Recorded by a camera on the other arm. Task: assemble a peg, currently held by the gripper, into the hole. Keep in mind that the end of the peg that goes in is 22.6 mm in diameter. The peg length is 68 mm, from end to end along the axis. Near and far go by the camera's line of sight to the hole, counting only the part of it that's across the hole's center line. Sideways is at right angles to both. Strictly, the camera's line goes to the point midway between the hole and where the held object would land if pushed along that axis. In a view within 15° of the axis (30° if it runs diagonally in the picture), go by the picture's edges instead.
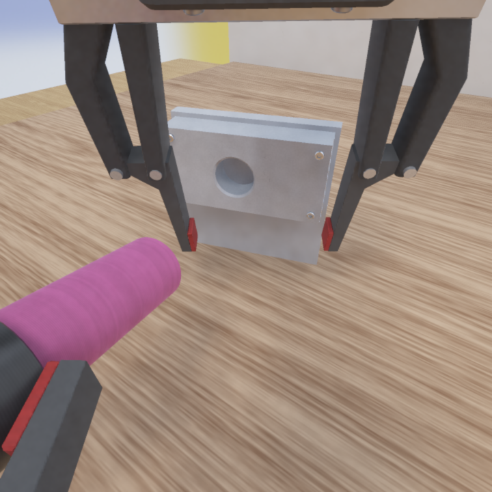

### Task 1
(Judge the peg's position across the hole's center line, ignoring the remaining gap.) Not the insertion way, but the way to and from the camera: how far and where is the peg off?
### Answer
8 mm too close to the camera

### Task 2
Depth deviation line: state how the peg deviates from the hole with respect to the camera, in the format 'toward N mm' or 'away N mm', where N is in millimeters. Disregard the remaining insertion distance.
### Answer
toward 8 mm

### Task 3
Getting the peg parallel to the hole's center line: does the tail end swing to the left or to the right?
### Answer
Right

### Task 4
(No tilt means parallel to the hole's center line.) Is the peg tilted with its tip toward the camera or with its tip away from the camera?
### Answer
It's tilted 12° with its tip away from the camera.

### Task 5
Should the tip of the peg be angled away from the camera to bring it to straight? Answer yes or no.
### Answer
no
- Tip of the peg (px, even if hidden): (156, 265)
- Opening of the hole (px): (233, 178)
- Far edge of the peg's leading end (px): (144, 280)
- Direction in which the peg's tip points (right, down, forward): [0.34, -0.34, 0.88]
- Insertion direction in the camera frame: [0.28, -0.61, 0.74]
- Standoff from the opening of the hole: 8.7 cm
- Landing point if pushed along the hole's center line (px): (232, 162)
